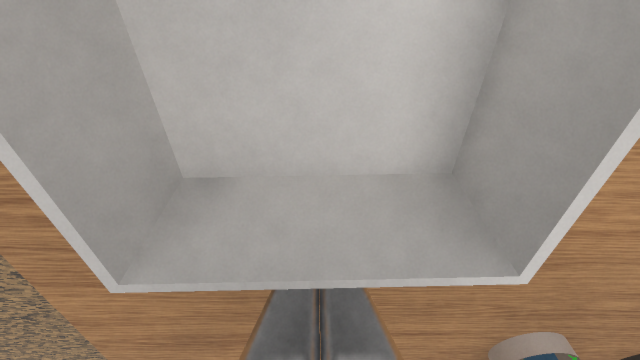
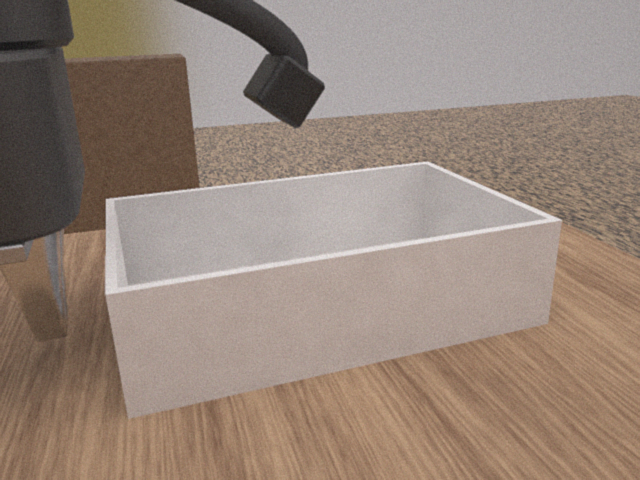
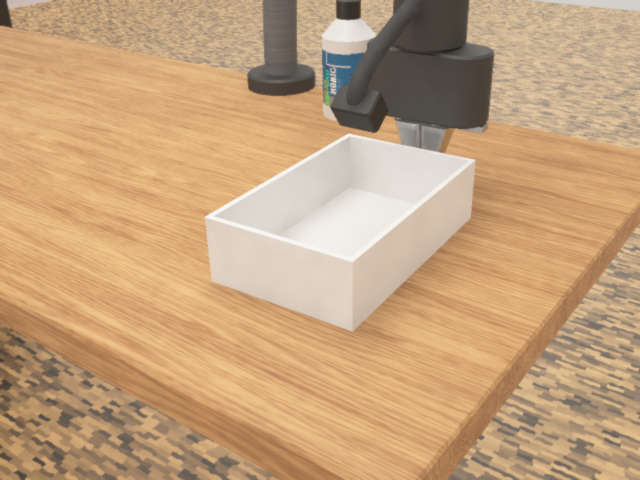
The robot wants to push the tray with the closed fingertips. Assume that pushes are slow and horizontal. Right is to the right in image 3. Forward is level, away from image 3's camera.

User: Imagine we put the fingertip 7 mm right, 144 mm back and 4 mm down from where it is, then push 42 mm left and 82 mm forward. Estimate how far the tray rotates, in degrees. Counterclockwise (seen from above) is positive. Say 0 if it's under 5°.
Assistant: 35
